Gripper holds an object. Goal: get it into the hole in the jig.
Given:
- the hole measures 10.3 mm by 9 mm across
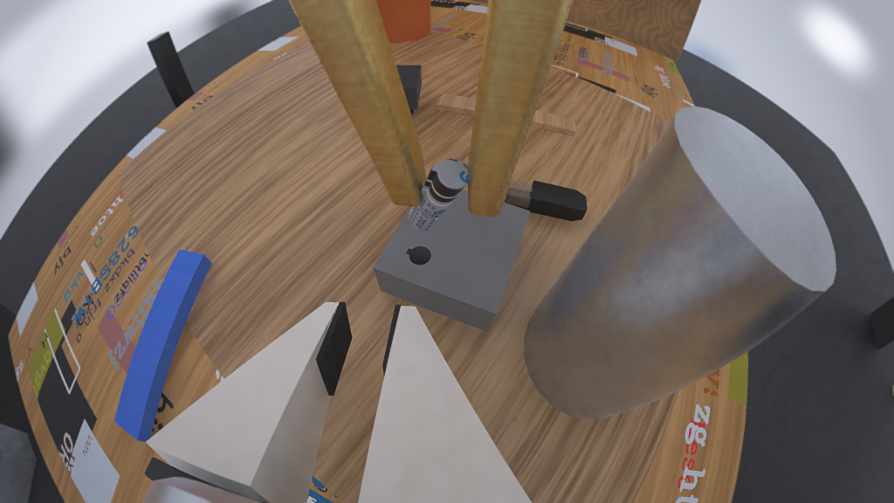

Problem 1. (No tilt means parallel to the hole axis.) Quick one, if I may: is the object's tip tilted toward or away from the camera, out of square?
Away
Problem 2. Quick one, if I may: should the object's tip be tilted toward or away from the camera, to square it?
Toward
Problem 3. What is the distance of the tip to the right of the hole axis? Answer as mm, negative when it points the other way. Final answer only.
1.9
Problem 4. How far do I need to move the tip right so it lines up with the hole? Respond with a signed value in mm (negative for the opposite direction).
-1.9
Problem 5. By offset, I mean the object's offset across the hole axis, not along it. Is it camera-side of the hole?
No.
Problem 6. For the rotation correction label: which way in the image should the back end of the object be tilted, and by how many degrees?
Left, 10°
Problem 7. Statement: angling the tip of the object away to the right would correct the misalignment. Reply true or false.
true
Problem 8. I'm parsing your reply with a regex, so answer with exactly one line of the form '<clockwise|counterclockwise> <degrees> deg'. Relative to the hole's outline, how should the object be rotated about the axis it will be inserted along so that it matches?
clockwise 10 deg
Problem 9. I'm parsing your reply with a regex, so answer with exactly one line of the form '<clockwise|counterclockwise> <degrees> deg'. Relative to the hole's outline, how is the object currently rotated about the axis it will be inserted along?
counterclockwise 10 deg
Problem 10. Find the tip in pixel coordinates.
(422, 220)
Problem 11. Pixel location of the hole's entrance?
(420, 255)
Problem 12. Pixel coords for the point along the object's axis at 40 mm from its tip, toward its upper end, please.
(450, 178)
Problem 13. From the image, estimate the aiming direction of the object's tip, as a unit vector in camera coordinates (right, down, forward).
[-0.24, 0.17, 0.95]
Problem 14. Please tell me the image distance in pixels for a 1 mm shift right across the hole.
2.5
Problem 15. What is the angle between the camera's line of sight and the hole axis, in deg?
33°
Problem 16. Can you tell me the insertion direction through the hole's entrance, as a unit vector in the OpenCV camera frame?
[-0.03, 0.55, 0.84]
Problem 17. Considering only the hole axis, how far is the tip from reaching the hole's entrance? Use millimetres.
17.4 mm
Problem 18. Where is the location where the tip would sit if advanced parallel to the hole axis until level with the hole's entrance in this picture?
(424, 247)
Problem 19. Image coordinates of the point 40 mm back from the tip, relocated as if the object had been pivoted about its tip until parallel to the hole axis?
(418, 130)
